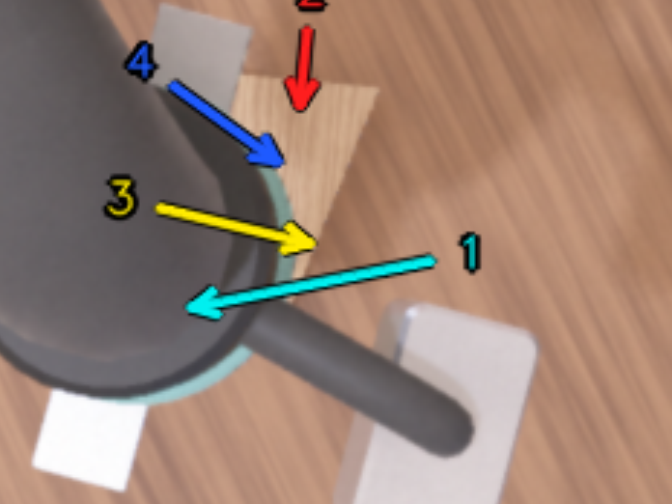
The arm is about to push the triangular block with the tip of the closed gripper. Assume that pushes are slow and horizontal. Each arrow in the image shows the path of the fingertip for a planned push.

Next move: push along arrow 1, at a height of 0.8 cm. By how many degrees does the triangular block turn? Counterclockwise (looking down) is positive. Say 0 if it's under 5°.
-29
